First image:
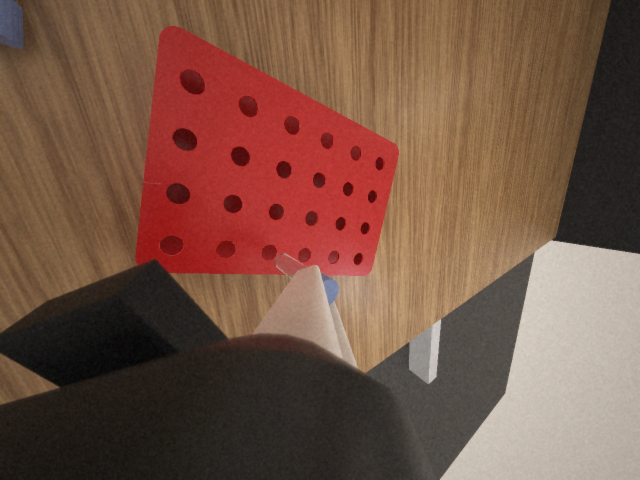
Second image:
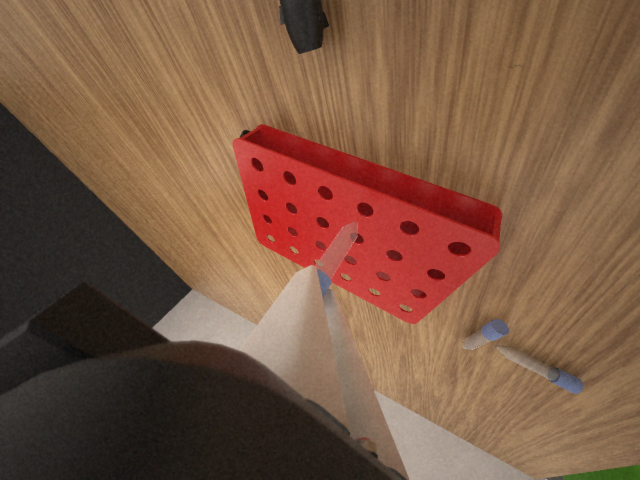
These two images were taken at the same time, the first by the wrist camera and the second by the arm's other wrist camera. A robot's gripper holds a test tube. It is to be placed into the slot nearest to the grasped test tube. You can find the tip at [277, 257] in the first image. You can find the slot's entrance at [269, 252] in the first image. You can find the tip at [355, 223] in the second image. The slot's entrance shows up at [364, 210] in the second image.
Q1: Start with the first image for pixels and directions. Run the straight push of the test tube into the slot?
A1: Yes. It's lined up and straight, so guide it straight in.
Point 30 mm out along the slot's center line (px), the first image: [289, 266]
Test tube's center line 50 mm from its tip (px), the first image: [322, 289]
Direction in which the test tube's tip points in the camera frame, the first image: [-0.54, -0.21, 0.82]
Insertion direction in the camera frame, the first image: [-0.54, -0.21, 0.82]
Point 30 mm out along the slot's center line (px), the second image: [341, 244]
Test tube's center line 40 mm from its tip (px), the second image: [320, 277]
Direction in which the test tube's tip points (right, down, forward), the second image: [0.50, -0.66, 0.56]
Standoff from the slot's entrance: 12.0 mm
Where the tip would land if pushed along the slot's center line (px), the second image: [364, 210]
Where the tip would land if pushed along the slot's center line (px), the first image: [269, 252]
